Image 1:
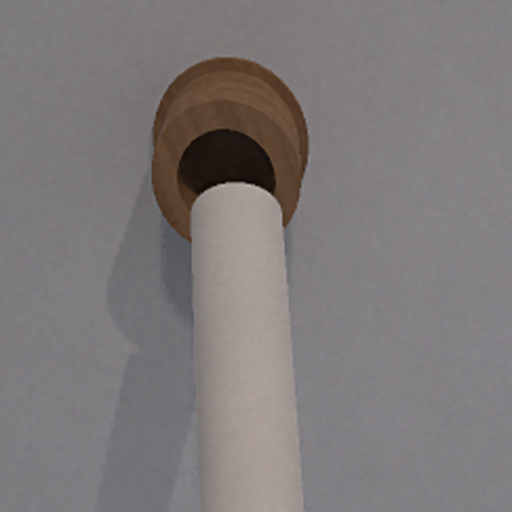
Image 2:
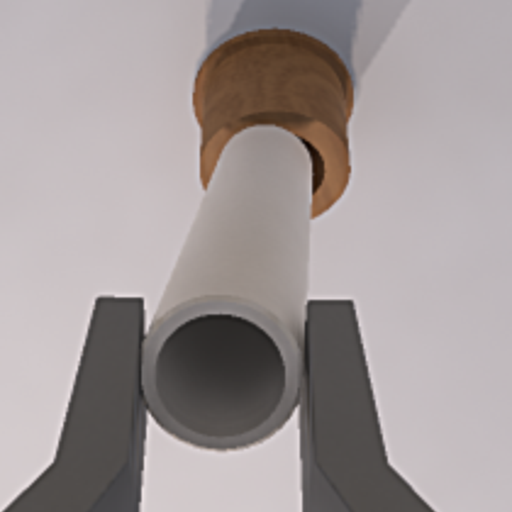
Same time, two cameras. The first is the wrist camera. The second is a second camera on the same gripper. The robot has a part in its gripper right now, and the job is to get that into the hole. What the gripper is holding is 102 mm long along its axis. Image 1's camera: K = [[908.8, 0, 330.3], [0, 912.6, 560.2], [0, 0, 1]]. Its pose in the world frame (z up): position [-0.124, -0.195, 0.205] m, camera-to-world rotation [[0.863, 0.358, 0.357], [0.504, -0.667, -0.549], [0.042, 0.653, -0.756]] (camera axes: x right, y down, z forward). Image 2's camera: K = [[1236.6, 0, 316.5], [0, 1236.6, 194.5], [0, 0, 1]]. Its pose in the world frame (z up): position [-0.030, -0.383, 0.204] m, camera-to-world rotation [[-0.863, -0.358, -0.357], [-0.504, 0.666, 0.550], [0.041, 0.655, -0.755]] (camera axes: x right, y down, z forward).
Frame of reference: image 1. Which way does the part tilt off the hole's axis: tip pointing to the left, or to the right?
Left
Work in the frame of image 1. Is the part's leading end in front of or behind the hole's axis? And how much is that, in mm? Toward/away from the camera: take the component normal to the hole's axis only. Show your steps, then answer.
Image 1: tip at (236, 216), hole at (226, 181)
Image 2: tip at (265, 171), hole at (275, 171)
Let g be the gap along the axis, d the offset away from image 1's camera, and s the offset to the right in image 1
s ≈ 2.7 mm
In image 1 it looks 5.8 mm out along the axis: 0.32 g + 0.95 d - 0.02 s = 5.8
In image 2 it looks 0.0 mm out along the axis: 0.64 g - 0.76 d - 0.14 s = 0.0
Solving: g = 5.6 mm, d = 4.3 mm
So: 4.3 mm behind
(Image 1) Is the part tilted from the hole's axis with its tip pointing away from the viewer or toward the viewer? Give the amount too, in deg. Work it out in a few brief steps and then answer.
If it were straight, the part would be seen about 20° from end-on
It's seen about 48° from end-on
Its back end leans 48 - 20 = 28° away from the viewer, so its tip points toward the viewer
So: 28° toward
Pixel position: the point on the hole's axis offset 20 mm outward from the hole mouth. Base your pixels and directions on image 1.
(221, 220)
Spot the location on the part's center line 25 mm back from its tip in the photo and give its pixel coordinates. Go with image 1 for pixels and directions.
(242, 326)
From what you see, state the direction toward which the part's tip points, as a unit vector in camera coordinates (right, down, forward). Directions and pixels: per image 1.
[-0.08, -0.93, 0.36]
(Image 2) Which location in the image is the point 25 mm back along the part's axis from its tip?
(258, 203)
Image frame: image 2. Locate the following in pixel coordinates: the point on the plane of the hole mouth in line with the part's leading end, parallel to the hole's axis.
(265, 152)
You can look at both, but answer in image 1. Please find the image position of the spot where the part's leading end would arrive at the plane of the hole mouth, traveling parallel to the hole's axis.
(237, 206)
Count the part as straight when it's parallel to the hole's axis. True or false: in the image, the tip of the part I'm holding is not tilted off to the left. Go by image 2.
True
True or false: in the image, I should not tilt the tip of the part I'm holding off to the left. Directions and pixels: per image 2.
False
